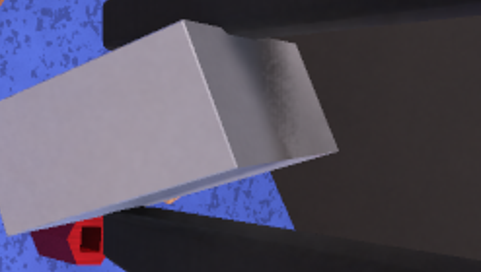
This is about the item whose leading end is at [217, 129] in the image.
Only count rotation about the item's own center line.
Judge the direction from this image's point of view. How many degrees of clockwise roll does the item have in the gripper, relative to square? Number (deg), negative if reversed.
-20
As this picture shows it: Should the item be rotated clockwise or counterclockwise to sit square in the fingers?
clockwise
